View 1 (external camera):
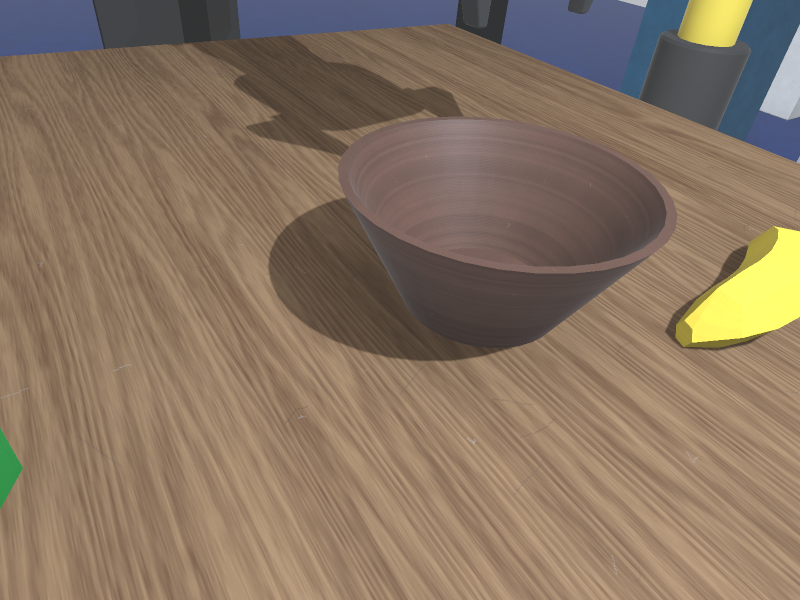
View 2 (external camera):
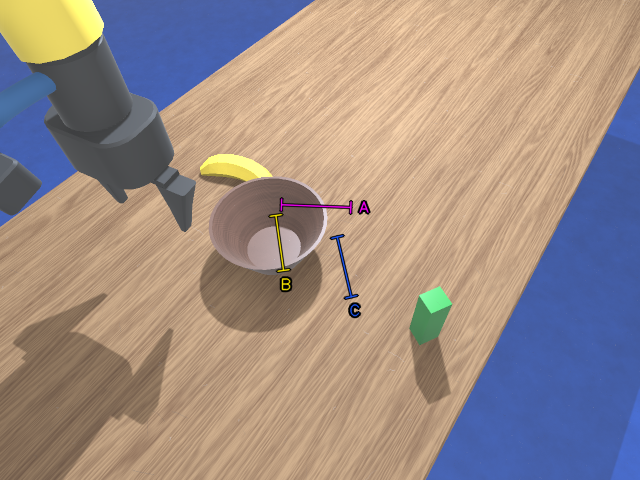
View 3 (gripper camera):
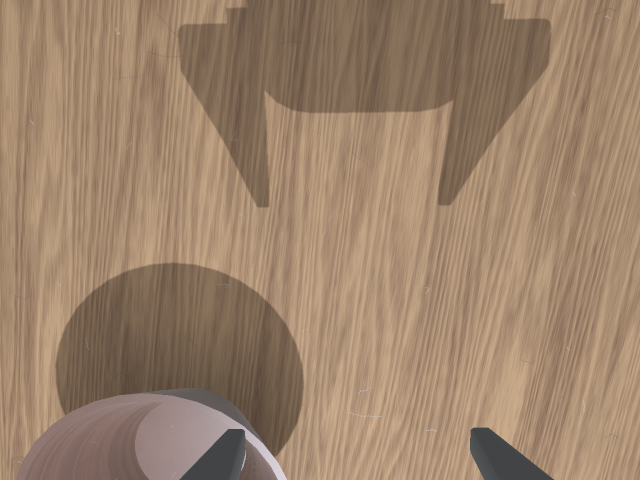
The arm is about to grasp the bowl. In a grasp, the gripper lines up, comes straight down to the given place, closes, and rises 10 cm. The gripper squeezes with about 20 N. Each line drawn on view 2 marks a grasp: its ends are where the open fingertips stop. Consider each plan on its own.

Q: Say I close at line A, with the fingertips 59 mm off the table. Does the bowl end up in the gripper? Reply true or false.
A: false

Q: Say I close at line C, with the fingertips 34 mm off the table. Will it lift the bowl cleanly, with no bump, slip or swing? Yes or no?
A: No
